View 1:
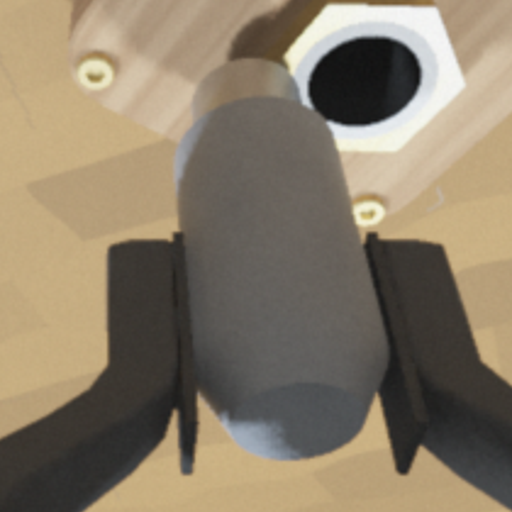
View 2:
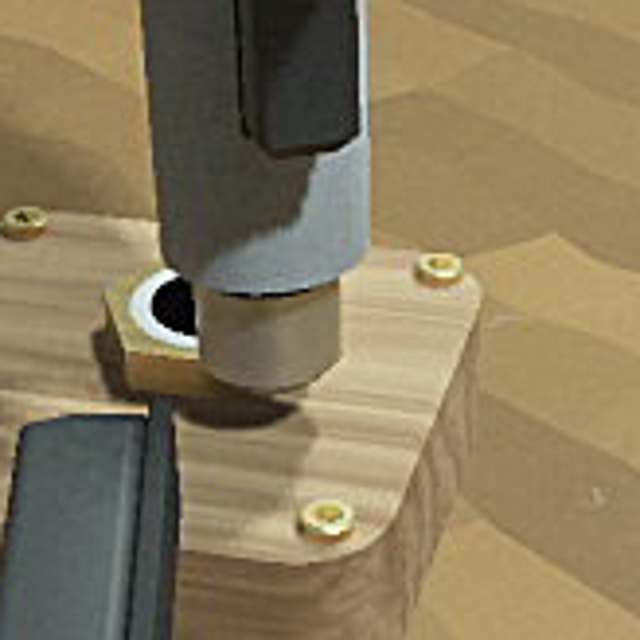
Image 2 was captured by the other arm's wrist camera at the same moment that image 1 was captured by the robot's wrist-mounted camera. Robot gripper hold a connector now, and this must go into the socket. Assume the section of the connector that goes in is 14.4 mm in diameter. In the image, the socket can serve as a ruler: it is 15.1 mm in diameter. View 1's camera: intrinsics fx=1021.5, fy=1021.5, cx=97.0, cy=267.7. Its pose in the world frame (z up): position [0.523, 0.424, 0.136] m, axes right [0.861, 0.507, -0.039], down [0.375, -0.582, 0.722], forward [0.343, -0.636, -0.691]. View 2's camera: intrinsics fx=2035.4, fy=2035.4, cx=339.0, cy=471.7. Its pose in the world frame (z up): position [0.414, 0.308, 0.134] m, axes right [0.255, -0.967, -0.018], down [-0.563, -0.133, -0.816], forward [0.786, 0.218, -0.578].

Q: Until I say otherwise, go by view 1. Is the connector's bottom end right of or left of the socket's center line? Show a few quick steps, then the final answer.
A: Tip at (244, 93), socket at (364, 83)
Gap along the axis ≈ 0.8 mm
Pushed straight in, it lands at (243, 90)
Its miss has a component of 120.0 px left
Scale that way ≈ 7.68 px/mm
Offset = 120.0 / 7.68 = 15.6 mm
=> left

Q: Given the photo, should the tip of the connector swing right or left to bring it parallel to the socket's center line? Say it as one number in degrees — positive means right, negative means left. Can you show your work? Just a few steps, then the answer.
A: Tip at (244, 93)
50 mm back along its center line: (293, 396)
If it were straight, that would be at (274, 395)
The difference has a component of 18.4 px right
At about 10.1 px/mm, that's 18.4 / 10.1 = 1.8 mm
Its tail end leans asin(1.8 / 50) = 2° that way, so its tip points left
=> 2
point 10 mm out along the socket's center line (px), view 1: (375, 130)
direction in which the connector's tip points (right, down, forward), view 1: [0.00, -0.72, 0.69]
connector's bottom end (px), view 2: (271, 369)
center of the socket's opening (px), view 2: (220, 302)
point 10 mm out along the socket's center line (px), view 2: (215, 218)
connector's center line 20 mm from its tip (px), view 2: (262, 187)
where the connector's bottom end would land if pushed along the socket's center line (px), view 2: (271, 376)

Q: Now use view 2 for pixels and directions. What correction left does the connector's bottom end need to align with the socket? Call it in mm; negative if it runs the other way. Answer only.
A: 4.9

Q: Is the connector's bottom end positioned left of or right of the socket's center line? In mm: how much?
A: right, 4.9 mm
